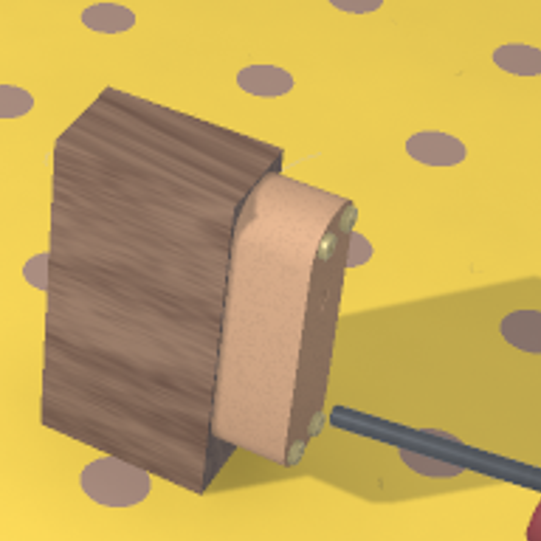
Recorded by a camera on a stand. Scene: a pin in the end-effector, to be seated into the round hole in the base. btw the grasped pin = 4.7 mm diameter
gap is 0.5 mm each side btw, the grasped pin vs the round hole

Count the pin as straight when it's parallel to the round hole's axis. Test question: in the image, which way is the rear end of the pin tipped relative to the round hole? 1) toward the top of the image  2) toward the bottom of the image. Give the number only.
1
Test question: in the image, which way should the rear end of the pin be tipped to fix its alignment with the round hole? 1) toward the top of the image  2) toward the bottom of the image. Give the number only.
2
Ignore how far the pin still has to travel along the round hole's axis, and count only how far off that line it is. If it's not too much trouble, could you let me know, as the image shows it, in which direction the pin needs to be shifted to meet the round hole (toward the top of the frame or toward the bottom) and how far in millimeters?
Toward the top of the frame, 21 mm
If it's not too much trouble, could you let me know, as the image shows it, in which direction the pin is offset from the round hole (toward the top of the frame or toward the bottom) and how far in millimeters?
Toward the bottom of the frame, 21 mm
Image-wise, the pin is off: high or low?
Low
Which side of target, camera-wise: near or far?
Near.
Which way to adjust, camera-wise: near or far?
Far.
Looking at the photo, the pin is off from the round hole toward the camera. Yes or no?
Yes
